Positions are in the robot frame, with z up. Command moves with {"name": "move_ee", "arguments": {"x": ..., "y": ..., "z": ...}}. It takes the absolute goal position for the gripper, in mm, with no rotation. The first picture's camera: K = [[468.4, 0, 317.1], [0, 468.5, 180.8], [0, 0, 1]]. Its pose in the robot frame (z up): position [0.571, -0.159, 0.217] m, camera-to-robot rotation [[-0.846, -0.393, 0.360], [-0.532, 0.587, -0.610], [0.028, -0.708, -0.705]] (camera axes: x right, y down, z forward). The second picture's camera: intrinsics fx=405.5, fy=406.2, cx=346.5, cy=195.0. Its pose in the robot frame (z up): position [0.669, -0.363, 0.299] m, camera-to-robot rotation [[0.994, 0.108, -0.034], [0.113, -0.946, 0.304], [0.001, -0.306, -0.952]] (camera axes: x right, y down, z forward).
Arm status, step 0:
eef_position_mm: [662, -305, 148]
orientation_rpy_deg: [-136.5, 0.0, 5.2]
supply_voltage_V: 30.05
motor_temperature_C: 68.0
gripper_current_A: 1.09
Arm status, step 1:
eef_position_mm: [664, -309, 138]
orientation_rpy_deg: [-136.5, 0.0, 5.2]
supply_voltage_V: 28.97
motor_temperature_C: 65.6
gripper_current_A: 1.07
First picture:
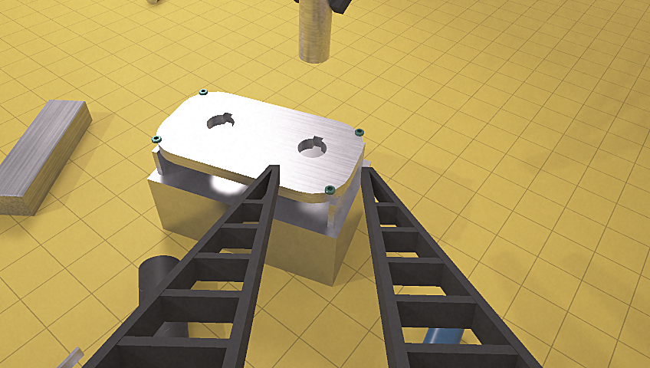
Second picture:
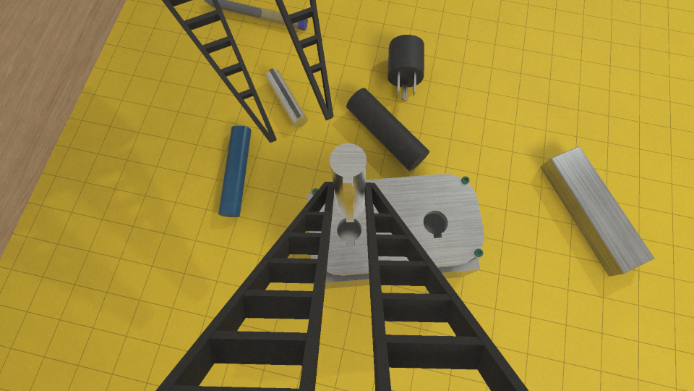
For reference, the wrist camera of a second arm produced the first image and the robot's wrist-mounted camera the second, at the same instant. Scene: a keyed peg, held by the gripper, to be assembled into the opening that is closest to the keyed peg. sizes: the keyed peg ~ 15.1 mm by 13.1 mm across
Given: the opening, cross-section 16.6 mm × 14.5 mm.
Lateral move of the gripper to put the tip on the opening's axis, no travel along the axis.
{"name": "move_ee", "arguments": {"x": 664, "y": -309, "z": 138}}
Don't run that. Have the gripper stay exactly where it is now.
{"name": "move_ee", "arguments": {"x": 664, "y": -309, "z": 138}}
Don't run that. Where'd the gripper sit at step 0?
[662, -305, 148]
